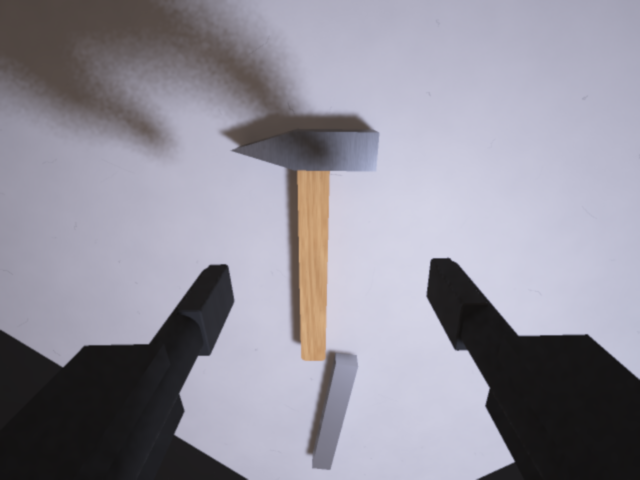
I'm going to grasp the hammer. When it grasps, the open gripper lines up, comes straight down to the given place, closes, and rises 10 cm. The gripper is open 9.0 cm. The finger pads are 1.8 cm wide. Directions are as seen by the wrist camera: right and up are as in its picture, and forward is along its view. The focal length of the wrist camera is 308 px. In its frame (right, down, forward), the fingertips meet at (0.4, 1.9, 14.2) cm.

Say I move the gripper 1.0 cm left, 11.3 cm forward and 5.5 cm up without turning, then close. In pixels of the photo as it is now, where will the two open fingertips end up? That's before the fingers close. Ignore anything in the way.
(258, 198) and (367, 194)

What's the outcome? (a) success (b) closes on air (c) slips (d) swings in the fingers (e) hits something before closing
a
